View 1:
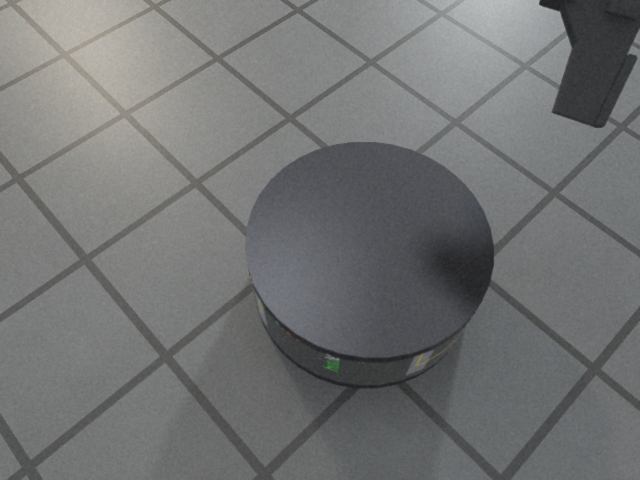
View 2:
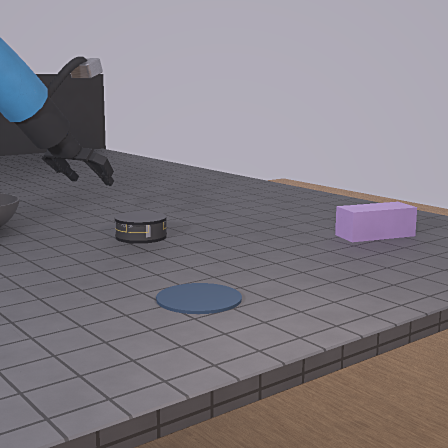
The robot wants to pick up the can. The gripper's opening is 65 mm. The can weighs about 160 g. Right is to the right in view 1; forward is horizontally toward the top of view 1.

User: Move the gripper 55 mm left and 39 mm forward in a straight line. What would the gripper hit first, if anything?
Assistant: Nothing
